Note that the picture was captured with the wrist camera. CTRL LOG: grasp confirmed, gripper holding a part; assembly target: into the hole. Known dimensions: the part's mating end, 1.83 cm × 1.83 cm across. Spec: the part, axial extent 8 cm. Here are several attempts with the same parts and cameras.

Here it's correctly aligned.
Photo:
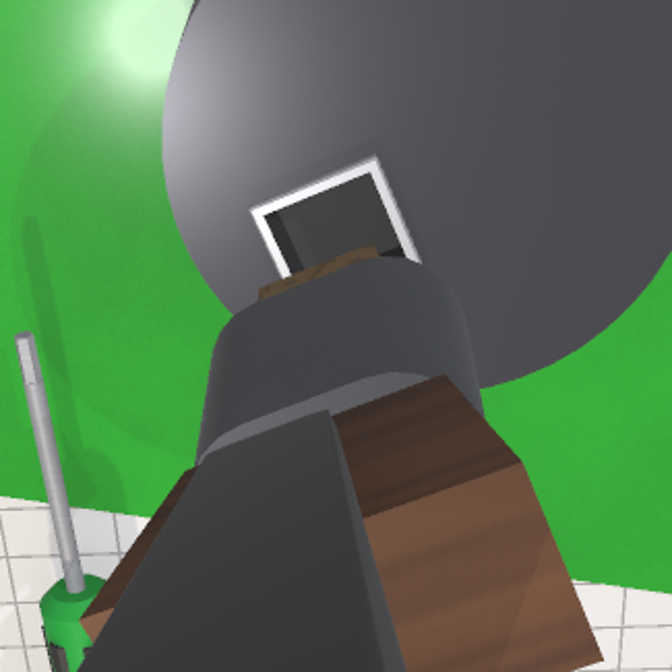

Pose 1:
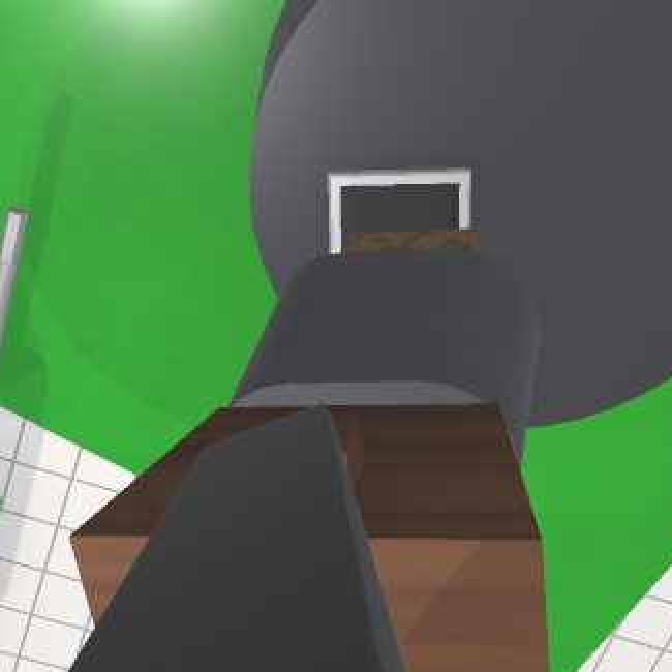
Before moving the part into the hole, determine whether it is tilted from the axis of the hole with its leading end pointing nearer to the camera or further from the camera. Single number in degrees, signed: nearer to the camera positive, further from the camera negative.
+2

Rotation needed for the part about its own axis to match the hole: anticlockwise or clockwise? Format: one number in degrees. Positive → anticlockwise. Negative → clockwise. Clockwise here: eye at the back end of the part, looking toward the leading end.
-6

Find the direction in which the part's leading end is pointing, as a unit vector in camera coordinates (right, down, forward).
[0.19, -0.57, 0.80]

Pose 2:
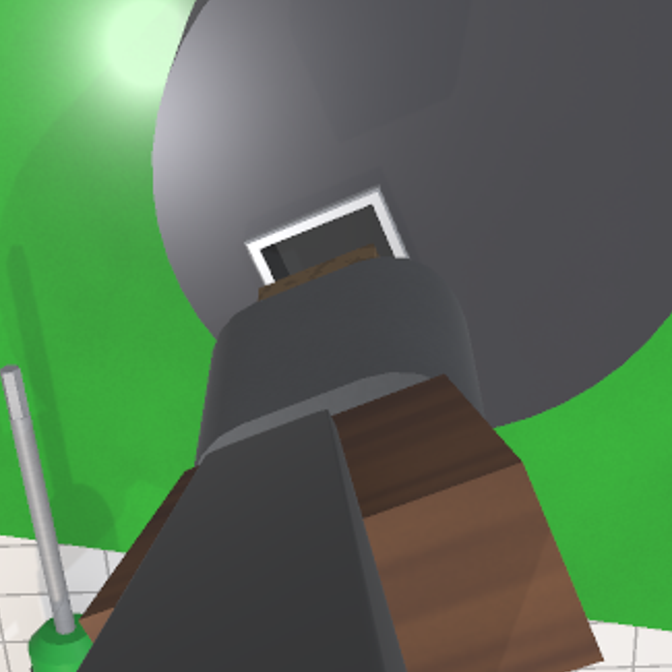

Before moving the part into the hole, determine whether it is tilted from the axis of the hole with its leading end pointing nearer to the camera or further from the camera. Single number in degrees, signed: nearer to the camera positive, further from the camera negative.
0

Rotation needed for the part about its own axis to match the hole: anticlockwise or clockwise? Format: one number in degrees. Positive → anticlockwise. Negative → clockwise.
0

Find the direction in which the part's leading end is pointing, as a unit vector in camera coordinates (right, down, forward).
[0.00, -0.52, 0.85]

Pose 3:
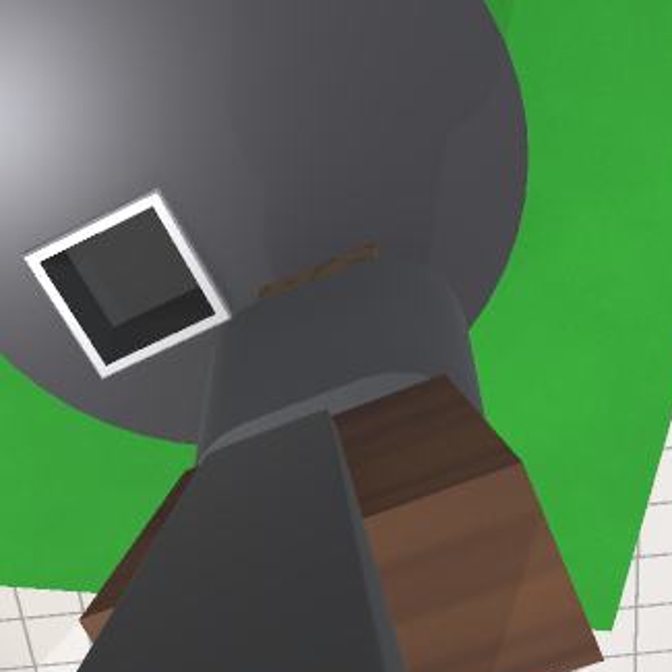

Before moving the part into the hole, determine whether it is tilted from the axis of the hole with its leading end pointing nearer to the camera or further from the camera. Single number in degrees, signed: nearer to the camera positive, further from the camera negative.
0

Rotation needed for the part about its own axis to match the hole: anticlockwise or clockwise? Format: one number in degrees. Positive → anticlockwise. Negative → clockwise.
+3

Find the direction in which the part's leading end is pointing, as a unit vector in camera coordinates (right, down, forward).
[0.00, -0.52, 0.85]

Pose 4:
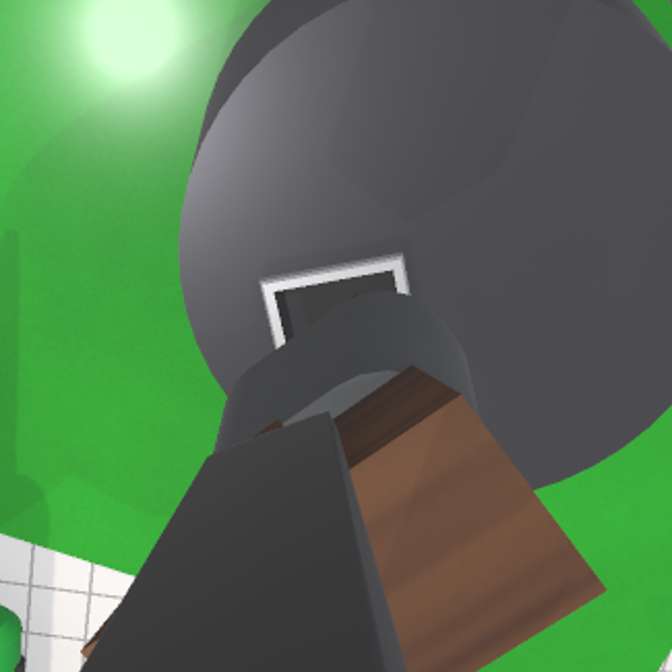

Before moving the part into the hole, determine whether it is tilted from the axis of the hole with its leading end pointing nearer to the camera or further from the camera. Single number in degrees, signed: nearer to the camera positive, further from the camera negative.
-8

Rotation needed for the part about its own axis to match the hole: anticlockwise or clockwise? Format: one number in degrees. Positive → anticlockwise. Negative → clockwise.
-26

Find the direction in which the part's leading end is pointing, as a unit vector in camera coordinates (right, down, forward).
[0.02, -0.39, 0.92]

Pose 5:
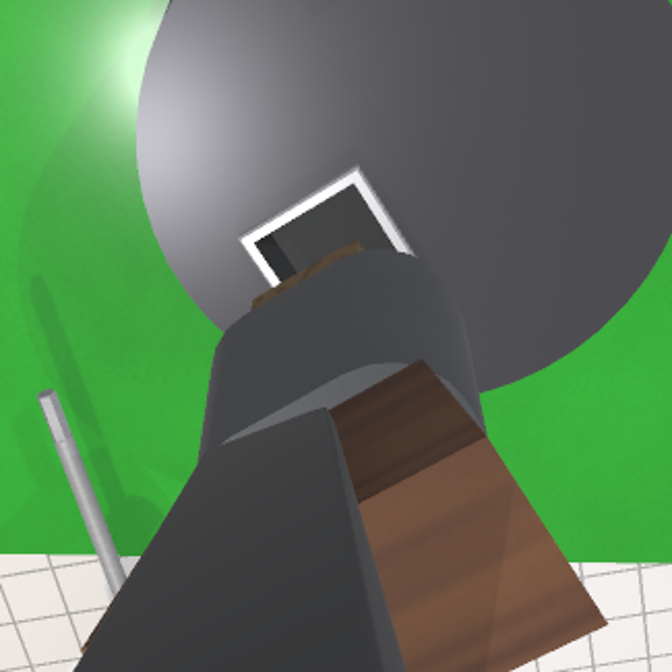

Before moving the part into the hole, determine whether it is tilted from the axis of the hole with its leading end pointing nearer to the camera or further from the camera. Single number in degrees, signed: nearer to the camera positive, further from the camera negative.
0

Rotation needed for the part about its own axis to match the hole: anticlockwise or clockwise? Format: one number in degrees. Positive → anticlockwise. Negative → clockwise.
0

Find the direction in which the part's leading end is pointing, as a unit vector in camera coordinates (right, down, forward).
[0.00, -0.52, 0.86]
